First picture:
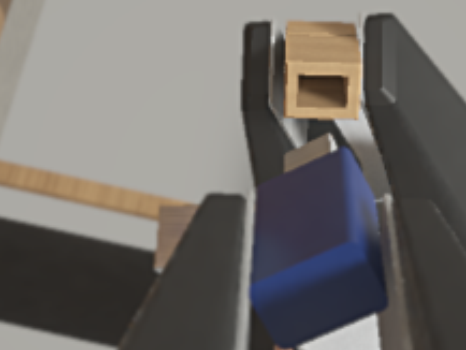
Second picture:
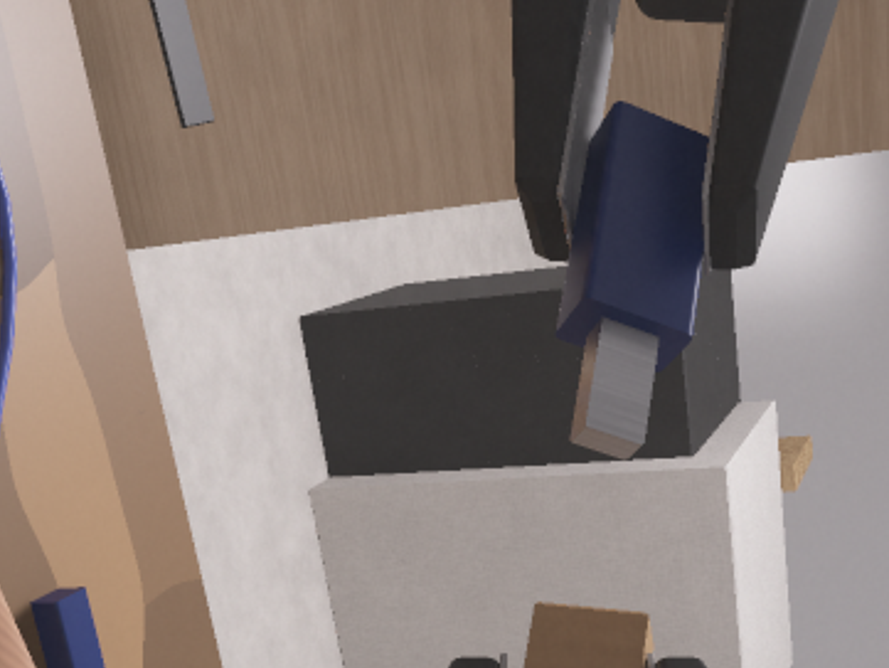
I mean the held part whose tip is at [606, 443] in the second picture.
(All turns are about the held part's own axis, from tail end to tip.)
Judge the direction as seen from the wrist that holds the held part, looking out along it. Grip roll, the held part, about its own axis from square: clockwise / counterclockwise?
Counterclockwise
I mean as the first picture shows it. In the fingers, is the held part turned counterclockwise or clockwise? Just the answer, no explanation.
Counterclockwise
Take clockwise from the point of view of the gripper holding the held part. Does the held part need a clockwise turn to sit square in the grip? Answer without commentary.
Yes
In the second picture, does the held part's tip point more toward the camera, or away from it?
Toward
